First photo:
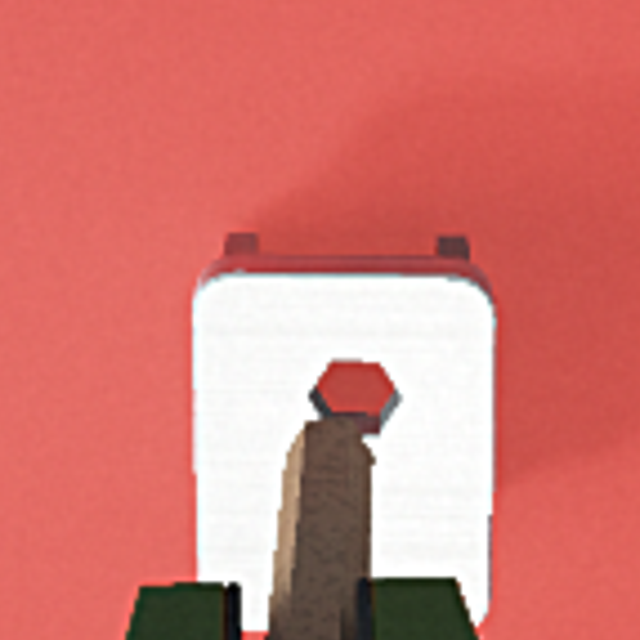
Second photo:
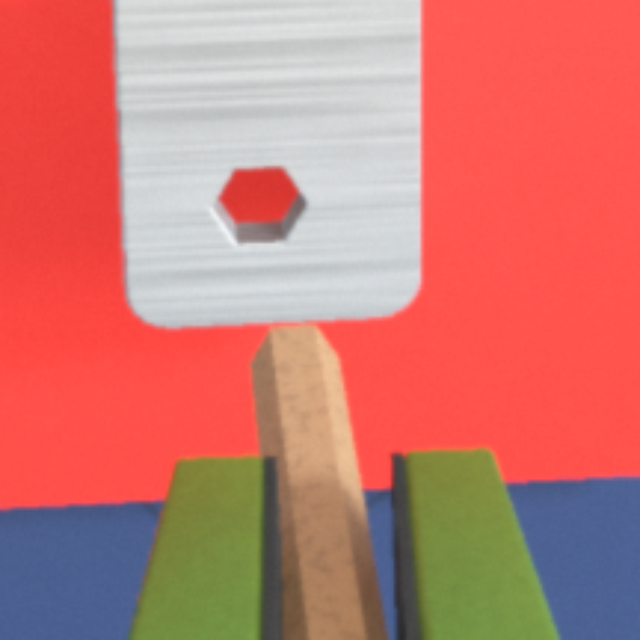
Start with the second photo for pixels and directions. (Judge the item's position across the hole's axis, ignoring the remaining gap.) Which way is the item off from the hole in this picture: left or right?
right

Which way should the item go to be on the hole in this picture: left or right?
left

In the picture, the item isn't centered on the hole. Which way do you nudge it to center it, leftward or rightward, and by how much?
Leftward, 1.3 mm

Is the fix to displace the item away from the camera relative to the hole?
No

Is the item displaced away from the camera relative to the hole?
Yes
